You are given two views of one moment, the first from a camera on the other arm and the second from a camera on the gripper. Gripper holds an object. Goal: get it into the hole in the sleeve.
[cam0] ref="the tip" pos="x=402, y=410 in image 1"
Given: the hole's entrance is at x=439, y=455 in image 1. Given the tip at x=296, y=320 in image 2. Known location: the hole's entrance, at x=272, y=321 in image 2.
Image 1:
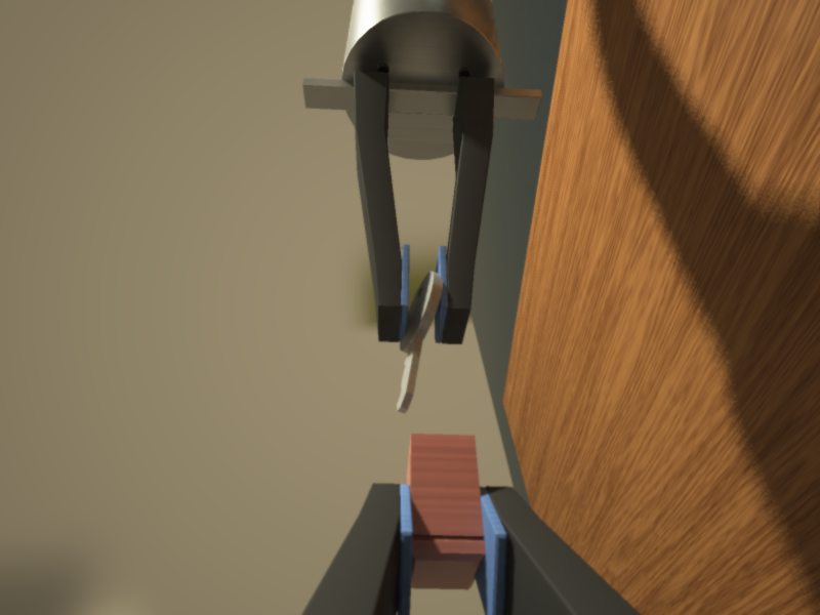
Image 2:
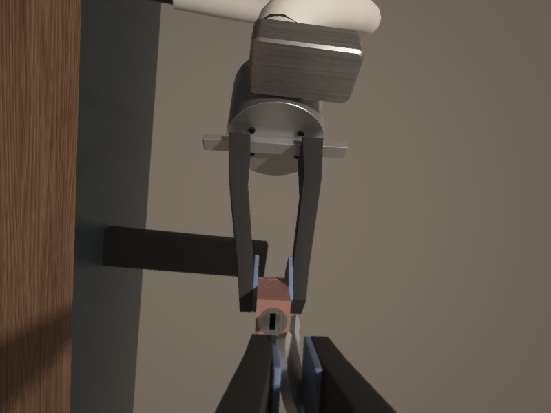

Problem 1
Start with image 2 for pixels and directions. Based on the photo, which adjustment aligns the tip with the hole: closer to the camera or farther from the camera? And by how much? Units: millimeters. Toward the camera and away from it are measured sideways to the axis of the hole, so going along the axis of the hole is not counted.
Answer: 4.5 mm farther

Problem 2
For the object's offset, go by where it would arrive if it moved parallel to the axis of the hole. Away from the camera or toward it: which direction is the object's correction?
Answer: Away from the camera.
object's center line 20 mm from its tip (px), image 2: x=294, y=346
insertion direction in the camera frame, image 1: [-0.01, 0.71, -0.70]
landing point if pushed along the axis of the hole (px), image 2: x=294, y=309
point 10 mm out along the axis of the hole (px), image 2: x=273, y=333

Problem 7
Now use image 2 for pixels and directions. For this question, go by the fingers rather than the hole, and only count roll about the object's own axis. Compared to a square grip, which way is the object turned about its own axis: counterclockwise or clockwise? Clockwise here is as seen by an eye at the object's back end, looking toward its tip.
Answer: counterclockwise

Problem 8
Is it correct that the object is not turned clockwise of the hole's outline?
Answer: Yes
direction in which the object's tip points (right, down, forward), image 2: [0.11, -0.17, 0.98]

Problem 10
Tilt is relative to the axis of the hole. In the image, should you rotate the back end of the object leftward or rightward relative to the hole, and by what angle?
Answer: Rightward, 8°

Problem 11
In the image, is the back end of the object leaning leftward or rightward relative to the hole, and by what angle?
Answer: Leftward, 8°
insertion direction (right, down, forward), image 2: [-0.03, -0.18, 0.98]

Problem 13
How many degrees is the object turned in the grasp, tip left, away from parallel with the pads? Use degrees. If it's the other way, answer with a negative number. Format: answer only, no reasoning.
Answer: -8
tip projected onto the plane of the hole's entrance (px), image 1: x=402, y=442

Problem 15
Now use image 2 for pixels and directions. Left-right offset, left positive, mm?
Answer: -10.7 mm

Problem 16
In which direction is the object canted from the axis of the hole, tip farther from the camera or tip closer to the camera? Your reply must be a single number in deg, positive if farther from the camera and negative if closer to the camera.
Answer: 1

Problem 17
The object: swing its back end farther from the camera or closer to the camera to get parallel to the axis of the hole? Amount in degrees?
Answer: 1° farther
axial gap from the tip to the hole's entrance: 9.3 mm
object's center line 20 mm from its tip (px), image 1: x=413, y=351

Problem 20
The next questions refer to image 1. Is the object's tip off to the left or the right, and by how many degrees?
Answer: The left, 8°

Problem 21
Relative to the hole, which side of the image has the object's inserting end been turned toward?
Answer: Left

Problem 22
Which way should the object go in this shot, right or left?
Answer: It should go right.

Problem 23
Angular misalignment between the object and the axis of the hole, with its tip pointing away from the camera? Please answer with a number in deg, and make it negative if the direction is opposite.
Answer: -1
